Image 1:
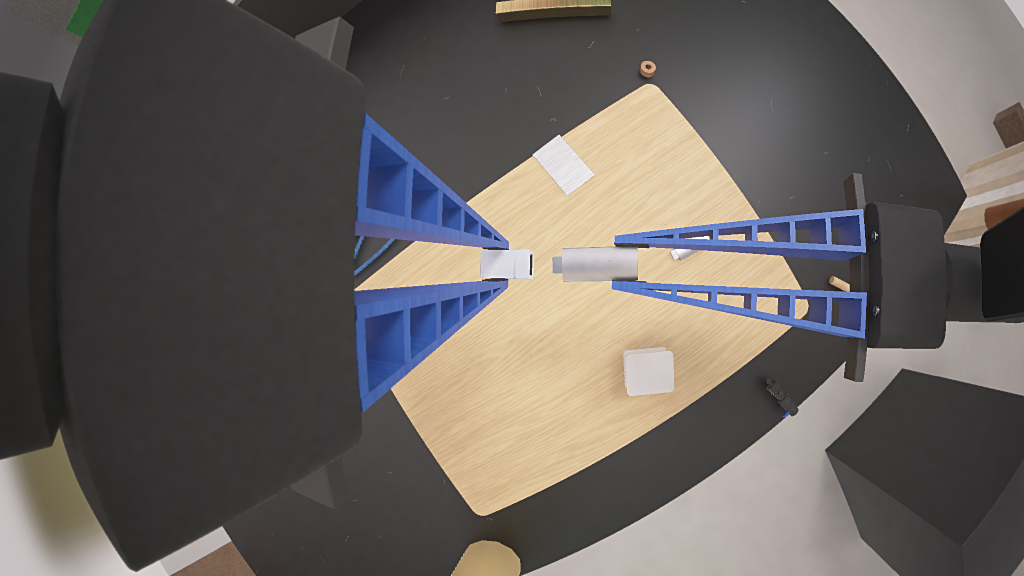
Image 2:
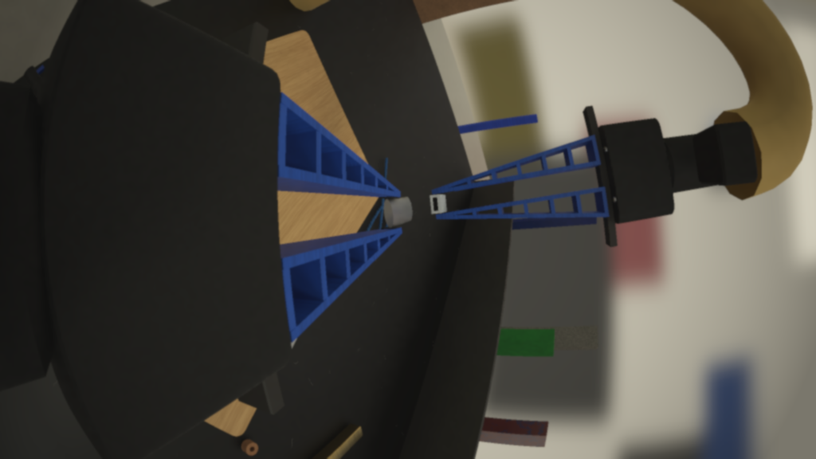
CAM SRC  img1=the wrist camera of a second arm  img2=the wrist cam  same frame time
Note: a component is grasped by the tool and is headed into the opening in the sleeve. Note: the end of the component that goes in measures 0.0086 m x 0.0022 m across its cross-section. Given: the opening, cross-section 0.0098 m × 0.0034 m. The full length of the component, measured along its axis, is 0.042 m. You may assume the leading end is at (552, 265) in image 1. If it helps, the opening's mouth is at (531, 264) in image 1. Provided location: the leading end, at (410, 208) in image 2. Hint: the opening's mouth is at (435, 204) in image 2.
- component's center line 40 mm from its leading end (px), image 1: (632, 263)
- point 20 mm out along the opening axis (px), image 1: (573, 265)
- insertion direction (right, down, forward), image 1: [-0.94, -0.02, 0.35]
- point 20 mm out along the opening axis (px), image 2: (429, 204)
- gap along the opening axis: 6 mm
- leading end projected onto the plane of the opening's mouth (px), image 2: (412, 208)
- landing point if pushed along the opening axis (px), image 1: (542, 265)

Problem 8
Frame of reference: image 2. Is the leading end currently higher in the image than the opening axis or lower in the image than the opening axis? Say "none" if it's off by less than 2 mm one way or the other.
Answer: lower

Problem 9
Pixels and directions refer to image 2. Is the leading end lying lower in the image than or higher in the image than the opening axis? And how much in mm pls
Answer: lower, 3 mm

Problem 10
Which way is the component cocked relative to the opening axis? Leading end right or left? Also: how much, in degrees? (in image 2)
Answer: right, 1°

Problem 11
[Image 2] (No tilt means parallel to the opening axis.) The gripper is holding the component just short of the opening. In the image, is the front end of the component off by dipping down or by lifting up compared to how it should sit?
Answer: up

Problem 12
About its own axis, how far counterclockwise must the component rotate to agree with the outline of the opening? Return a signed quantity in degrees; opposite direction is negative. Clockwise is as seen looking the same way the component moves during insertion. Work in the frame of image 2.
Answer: -2
